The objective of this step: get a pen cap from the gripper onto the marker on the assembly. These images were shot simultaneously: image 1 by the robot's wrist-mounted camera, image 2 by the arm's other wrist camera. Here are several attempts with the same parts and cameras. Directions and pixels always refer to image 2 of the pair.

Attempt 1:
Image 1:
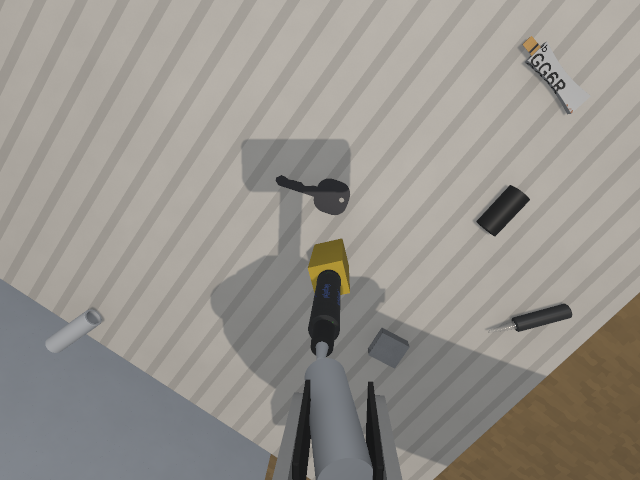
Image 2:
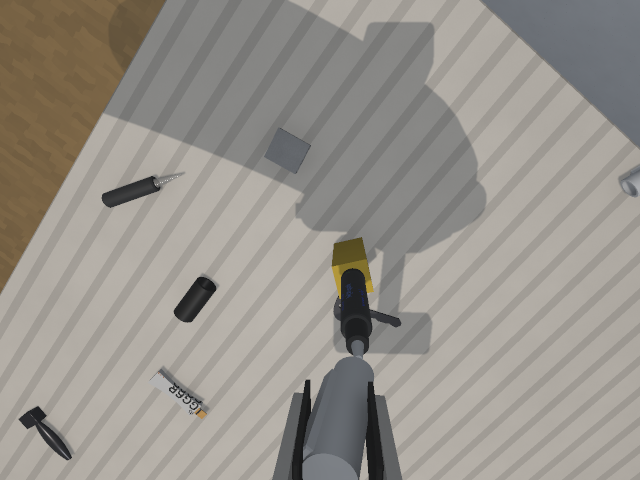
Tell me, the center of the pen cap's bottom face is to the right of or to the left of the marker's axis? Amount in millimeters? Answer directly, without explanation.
left, 2.2 mm

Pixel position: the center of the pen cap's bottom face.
[353, 374]

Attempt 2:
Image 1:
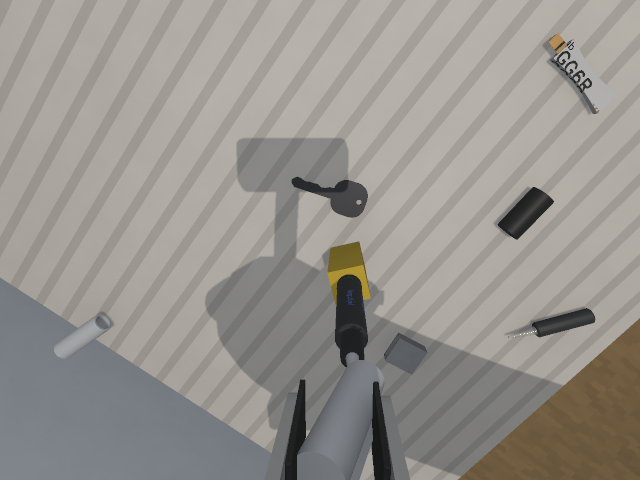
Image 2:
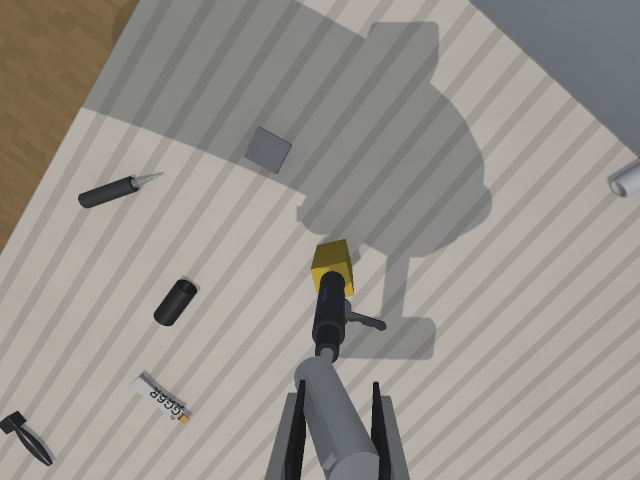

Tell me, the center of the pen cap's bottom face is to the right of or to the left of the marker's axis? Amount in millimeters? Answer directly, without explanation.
left, 4.2 mm

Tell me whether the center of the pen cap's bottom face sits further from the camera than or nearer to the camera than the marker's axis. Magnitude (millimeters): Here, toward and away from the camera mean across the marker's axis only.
further, 0.7 mm

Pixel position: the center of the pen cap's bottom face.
[314, 374]

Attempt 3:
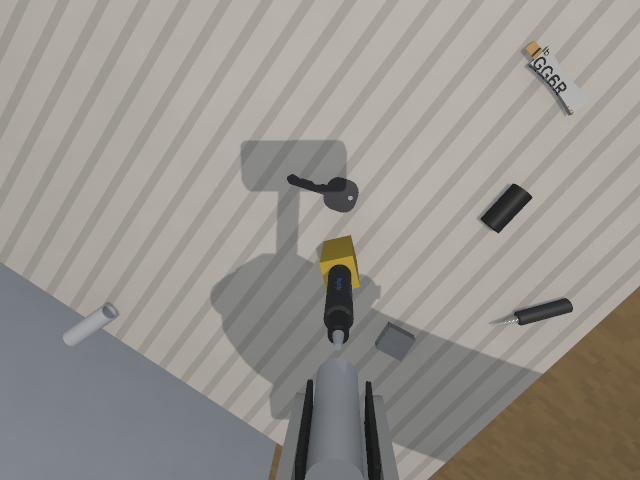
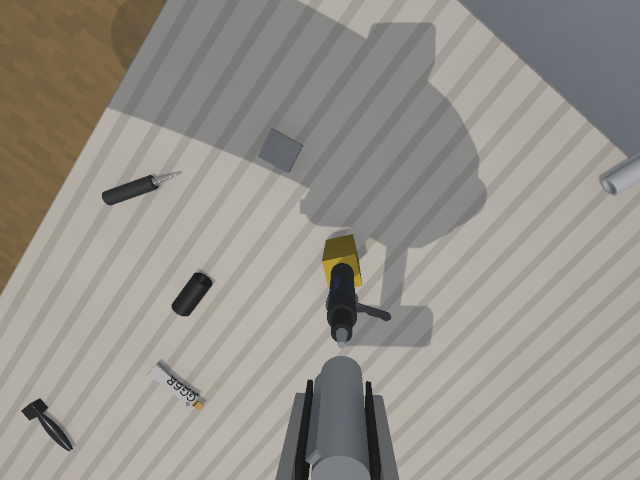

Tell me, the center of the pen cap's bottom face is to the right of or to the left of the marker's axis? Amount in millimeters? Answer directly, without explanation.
0.0 mm

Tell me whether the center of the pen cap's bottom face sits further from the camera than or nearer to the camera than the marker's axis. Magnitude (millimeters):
0.0 mm

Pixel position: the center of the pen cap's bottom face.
[341, 373]
